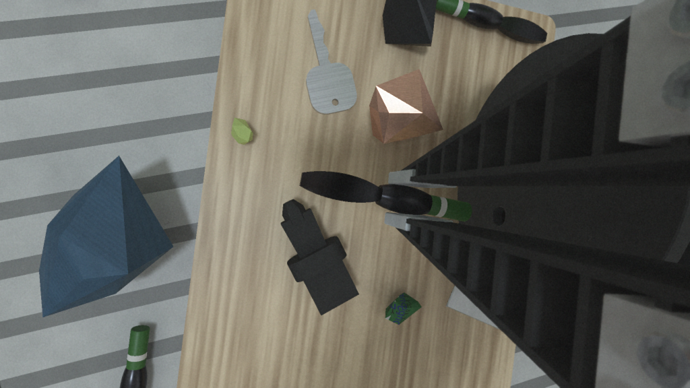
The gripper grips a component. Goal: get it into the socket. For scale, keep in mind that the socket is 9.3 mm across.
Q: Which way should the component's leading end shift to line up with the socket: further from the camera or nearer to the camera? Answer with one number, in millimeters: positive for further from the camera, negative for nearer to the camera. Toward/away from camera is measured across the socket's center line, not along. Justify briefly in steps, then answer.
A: Tip at (466, 212), socket at (498, 216)
Gap along the axis ≈ 20.4 mm
Pushed straight in, it lands at (506, 215)
Its miss has a component of 7.9 px nearer to the camera
Scale that way ≈ 1.4 px/mm
Offset = 7.9 / 1.4 = 5.6 mm
So: 5.6

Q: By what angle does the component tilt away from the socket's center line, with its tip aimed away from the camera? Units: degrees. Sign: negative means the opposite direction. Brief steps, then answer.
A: If it were straight, the component would be seen about 59° from end-on
It's seen about 56° from end-on
Its tail end leans 59 - 56 = 3° nearer to the camera, so its tip points further from the camera
So: 3

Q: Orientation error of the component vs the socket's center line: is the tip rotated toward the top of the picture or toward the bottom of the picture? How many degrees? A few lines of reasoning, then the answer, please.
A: Tip at (466, 212)
50 mm back along its center line: (362, 191)
If it were straight, that would be at (359, 202)
The difference has a component of 11.2 px toward the top of the picture
At about 2.36 px/mm, that's 11.2 / 2.36 = 4.7 mm
Its tail end leans asin(4.7 / 50) = 5° that way, so its tip points toward the bottom of the picture
So: 5 degrees down

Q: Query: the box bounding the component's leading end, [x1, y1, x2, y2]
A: [460, 203, 472, 221]

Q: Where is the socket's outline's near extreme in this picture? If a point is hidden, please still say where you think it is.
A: (504, 216)

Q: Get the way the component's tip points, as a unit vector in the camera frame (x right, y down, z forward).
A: [0.96, 0.19, 0.22]

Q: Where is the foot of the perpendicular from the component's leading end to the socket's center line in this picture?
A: (459, 212)
